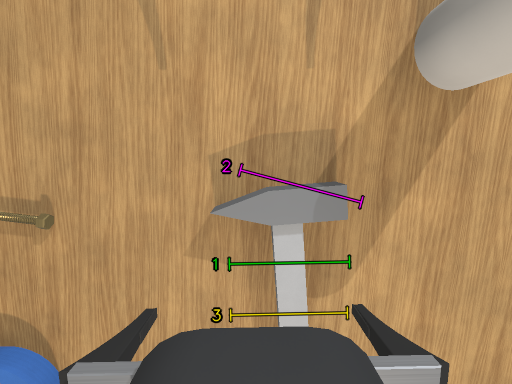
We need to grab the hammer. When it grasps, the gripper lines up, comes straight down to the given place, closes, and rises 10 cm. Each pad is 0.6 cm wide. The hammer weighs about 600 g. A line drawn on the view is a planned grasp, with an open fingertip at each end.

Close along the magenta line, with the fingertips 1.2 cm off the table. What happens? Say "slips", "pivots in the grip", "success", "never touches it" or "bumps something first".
slips
